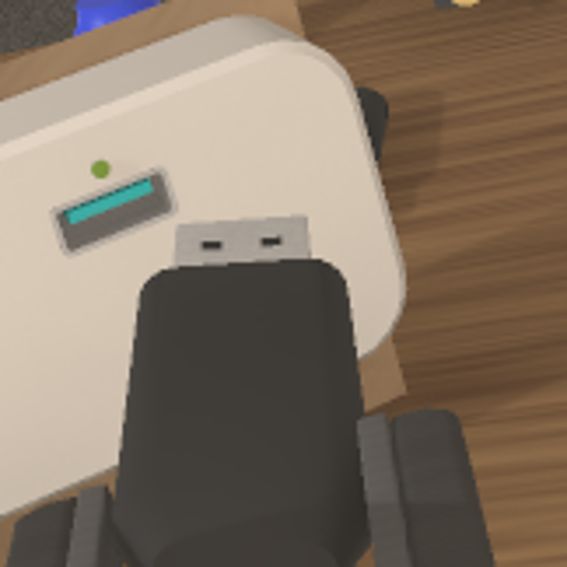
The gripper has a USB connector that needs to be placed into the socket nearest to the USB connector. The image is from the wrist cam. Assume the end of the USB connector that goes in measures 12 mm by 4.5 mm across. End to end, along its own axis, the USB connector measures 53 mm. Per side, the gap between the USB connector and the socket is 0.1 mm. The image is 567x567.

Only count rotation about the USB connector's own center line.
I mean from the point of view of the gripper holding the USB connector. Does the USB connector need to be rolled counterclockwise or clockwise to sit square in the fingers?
counterclockwise

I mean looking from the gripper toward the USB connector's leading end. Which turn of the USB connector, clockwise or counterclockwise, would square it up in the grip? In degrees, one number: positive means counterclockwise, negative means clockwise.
12
